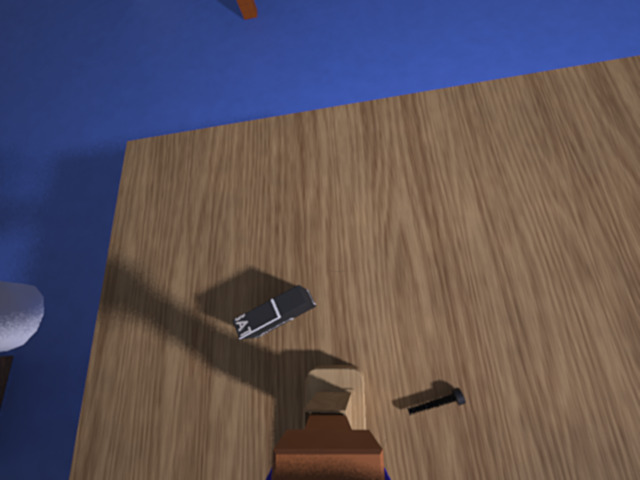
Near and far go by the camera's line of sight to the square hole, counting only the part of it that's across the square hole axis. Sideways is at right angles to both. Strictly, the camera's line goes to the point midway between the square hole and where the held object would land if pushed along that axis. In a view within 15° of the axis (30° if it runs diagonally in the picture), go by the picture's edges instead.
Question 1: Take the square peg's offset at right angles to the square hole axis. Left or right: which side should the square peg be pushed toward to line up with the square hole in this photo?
left
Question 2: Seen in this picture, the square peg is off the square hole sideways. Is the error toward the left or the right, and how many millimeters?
Toward the right, 2.5 mm
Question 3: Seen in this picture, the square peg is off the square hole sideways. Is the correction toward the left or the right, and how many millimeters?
Toward the left, 2.5 mm
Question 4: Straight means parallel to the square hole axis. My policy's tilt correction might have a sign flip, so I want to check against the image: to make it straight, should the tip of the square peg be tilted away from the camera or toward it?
The tip should be tilted toward the camera.
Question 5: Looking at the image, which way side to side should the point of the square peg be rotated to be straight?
Right
